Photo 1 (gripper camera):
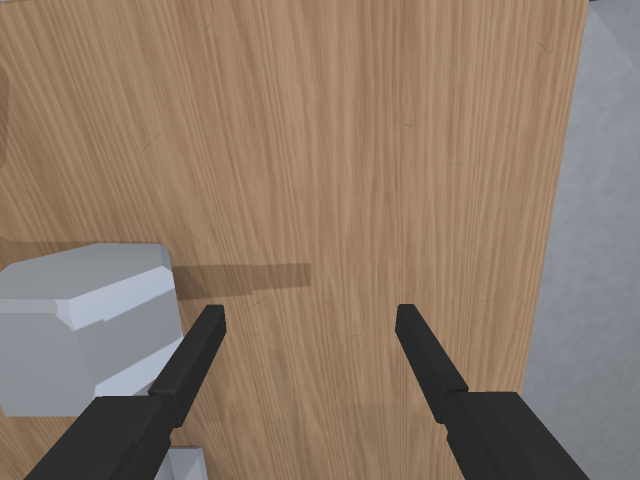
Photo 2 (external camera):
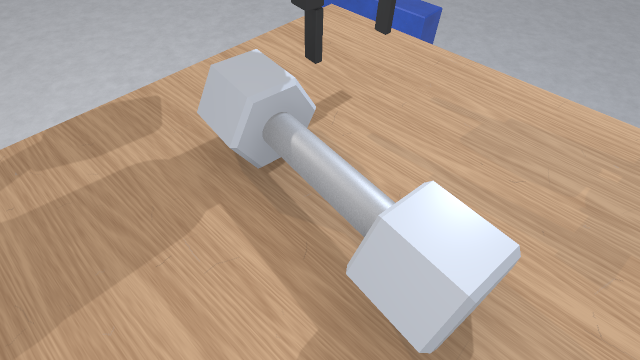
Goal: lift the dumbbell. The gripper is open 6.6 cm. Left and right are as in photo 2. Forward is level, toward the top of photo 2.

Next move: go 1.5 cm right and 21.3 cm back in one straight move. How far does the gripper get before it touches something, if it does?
About 17.3 cm
